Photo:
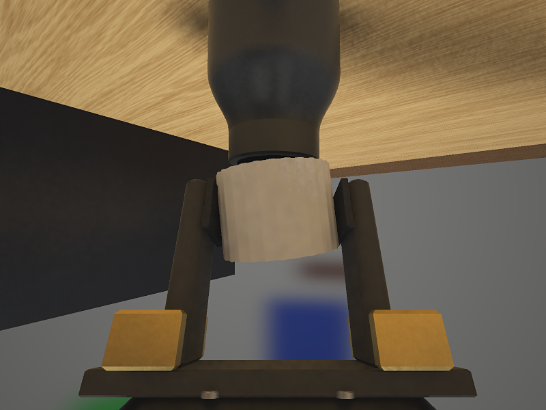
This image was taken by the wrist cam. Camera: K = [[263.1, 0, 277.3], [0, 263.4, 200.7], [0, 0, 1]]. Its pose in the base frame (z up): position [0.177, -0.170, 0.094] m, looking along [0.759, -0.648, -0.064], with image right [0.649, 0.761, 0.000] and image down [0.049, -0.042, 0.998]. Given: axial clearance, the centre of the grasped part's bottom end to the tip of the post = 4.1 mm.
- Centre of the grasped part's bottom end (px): (272, 171)
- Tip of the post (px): (274, 163)
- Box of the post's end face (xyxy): [230, 153, 317, 171]
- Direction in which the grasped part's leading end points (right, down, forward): [-0.11, -0.99, 0.07]
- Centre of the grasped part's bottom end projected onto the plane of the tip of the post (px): (272, 161)
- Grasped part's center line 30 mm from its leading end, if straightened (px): (272, 247)
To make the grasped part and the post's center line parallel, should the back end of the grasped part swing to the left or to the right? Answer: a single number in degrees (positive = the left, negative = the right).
6
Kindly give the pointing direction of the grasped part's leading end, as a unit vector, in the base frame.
[-0.07, -0.08, -0.99]
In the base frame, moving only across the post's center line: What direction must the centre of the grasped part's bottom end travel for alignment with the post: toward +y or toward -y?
-y
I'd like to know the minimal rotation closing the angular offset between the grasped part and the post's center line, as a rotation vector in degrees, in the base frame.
[5, -4, 0]
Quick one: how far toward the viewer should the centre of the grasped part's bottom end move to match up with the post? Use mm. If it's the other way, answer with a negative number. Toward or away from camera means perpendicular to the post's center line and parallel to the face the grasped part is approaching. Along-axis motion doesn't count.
-5.5
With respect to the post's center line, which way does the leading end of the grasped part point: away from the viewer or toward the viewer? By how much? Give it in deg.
0°
